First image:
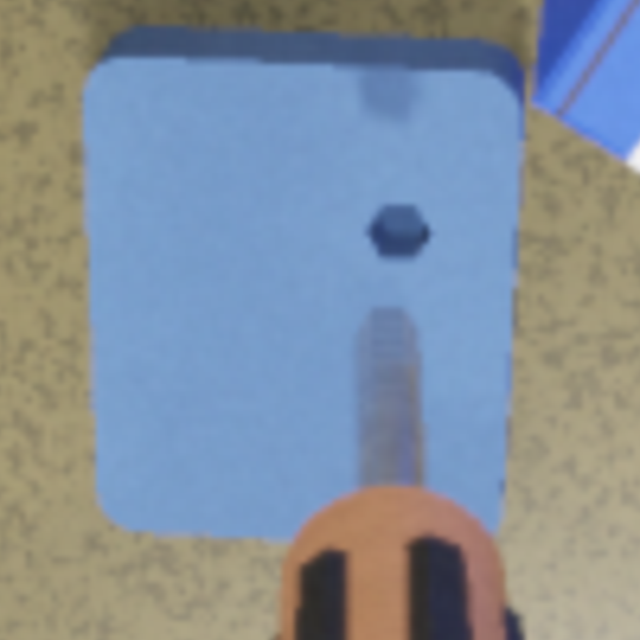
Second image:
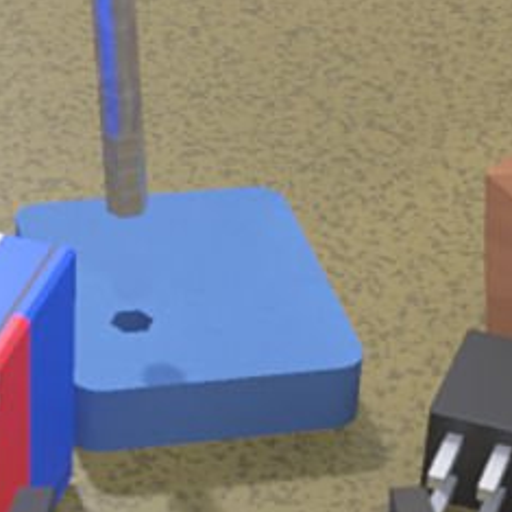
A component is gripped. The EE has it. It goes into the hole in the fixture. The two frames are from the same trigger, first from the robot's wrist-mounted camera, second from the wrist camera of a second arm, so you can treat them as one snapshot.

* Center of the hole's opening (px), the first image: x=398, y=232
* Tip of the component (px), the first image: x=387, y=330
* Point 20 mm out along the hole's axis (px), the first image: x=376, y=338
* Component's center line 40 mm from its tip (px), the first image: x=393, y=603
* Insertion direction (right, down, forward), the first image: [0.09, -0.51, 0.86]
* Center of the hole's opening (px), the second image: x=132, y=321
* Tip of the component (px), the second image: x=127, y=209
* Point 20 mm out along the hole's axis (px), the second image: x=137, y=155
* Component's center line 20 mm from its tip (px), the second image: x=115, y=35
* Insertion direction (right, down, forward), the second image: [-0.05, 0.78, 0.62]
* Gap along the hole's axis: 0.0122 m
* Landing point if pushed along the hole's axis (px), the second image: x=124, y=308
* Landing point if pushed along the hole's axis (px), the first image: x=401, y=266
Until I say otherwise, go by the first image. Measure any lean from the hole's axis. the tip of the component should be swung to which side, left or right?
right
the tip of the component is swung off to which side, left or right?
left
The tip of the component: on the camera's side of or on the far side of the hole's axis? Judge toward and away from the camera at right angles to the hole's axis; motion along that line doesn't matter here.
Far side
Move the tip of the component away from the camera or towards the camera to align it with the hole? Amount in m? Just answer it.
Towards, 0.0026 m
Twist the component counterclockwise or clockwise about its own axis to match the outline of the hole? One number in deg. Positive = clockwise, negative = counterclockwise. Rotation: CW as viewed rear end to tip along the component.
2.4
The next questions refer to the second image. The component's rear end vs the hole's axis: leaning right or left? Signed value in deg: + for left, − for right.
4.9
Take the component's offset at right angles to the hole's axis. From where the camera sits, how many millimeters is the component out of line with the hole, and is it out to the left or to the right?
0.8 mm, to the left
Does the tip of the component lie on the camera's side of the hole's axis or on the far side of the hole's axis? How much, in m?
Far side, 0.0025 m
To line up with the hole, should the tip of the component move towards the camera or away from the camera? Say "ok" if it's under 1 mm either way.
Towards
